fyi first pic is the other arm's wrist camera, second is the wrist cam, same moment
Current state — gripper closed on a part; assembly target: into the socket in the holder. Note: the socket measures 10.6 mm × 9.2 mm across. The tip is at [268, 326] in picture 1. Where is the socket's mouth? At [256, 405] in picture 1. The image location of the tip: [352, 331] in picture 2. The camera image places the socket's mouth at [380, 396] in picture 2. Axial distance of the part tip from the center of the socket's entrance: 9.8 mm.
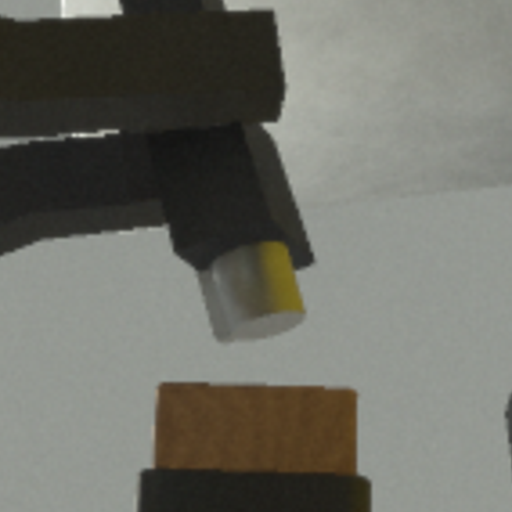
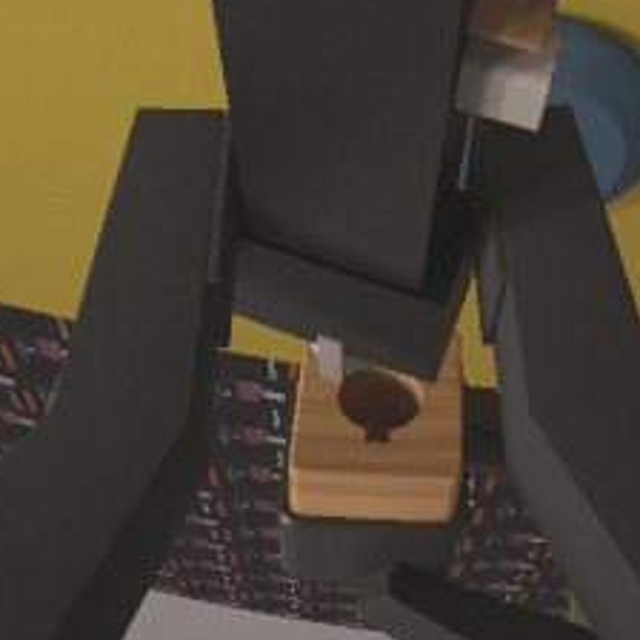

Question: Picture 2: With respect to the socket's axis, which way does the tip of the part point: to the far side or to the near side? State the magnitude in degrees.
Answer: 17° to the far side

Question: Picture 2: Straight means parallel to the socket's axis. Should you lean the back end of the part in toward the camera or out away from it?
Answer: away

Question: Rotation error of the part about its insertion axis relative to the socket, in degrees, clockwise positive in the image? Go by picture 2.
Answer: +17

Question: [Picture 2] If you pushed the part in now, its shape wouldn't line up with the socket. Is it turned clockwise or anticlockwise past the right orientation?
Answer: It's turned clockwise past it.

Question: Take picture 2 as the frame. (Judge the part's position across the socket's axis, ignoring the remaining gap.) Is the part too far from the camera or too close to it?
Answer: Too far from the camera, by 1.0 mm.

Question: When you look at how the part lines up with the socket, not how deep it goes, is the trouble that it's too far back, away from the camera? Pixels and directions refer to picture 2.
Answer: Yes
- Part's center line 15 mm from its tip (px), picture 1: [232, 203]
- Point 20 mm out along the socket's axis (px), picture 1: [261, 229]
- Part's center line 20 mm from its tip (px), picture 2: [354, 240]
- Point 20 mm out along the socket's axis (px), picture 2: [389, 272]
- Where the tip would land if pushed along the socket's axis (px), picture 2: [350, 387]
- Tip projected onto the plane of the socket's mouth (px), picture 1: [265, 413]
